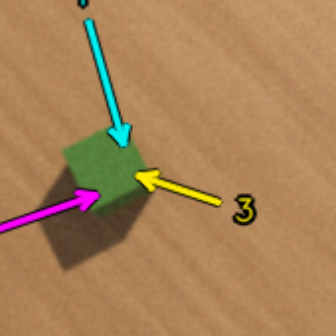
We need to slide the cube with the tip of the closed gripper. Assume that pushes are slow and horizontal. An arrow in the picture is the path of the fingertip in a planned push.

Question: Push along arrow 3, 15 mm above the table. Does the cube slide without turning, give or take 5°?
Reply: Yes
